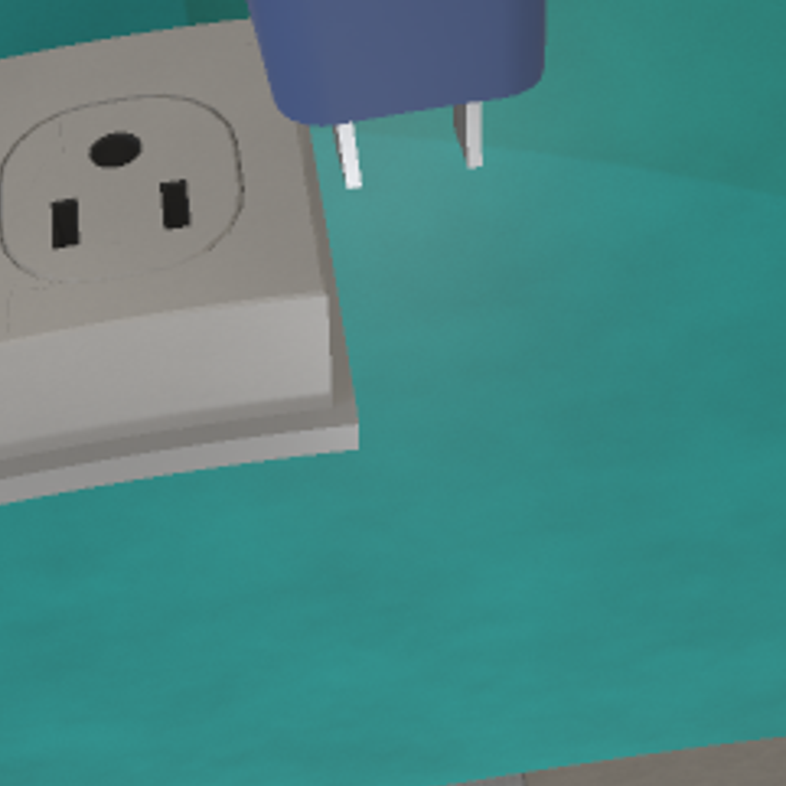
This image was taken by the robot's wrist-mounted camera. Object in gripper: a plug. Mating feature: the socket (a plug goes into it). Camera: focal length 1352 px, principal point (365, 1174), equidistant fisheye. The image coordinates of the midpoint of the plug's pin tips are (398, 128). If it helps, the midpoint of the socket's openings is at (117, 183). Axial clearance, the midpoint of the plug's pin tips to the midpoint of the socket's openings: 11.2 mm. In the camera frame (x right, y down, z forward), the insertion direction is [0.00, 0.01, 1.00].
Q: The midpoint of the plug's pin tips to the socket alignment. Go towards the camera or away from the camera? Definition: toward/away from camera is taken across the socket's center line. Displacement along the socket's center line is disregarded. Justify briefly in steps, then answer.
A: Tip at (398, 128), socket at (117, 183)
Gap along the axis ≈ 11.2 mm
Pushed straight in, it lands at (396, 192)
Its miss has a component of 39.7 px towards the camera
Scale that way ≈ 5.93 px/mm
Offset = 39.7 / 5.93 = 6.7 mm
Answer: Away
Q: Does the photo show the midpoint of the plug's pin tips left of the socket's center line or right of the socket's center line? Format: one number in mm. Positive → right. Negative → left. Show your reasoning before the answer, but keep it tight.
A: Tip at (398, 128), socket at (117, 183)
Gap along the axis ≈ 11.2 mm
Pushed straight in, it lands at (396, 192)
Its miss has a component of 276.9 px right
Scale that way ≈ 8.82 px/mm
Offset = 276.9 / 8.82 = 31.4 mm
Answer: 31.4
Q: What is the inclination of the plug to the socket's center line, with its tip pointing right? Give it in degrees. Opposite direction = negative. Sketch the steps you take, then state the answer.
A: Tip at (398, 128)
10 mm back along its center line: (392, 66)
If it were straight, that would be at (400, 65)
The difference has a component of 8.2 px left
At about 9.96 px/mm, that's 8.2 / 9.96 = 0.8 mm
Its tail end leans asin(0.8 / 10) = 5° that way, so its tip points right
Answer: 5
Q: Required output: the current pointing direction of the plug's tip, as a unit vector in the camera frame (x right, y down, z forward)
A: [0.08, 0.00, 1.00]
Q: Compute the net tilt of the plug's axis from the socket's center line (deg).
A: 5°
